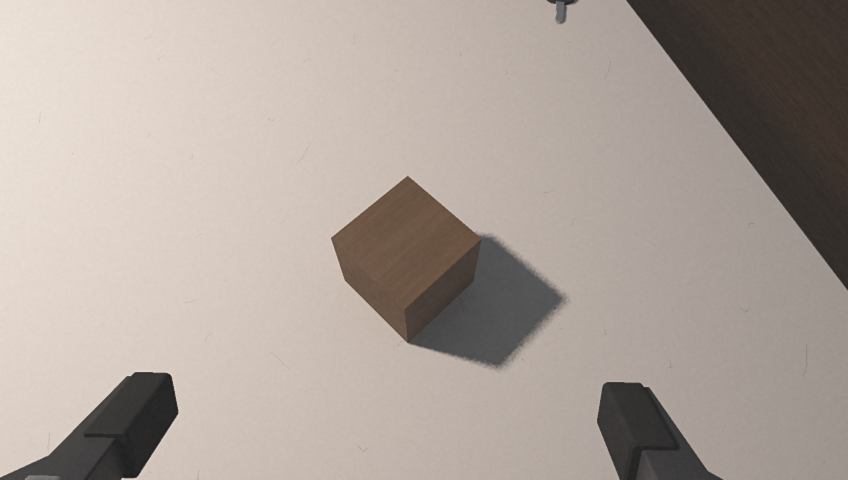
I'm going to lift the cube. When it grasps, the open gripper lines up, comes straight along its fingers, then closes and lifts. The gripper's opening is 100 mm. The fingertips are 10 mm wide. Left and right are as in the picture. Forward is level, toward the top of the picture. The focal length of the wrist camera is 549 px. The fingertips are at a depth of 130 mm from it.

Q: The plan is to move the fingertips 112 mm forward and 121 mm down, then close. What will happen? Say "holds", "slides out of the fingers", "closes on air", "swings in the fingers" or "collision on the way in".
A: holds

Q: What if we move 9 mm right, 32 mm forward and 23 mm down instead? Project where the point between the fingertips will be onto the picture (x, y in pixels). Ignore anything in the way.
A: (424, 307)

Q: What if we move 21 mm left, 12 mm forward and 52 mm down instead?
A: (334, 393)

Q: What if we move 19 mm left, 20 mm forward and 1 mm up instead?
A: (315, 315)

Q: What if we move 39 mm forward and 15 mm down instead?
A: (394, 271)

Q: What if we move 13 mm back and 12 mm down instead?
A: (387, 464)

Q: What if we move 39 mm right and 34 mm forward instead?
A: (537, 266)

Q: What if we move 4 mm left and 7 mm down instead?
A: (371, 404)
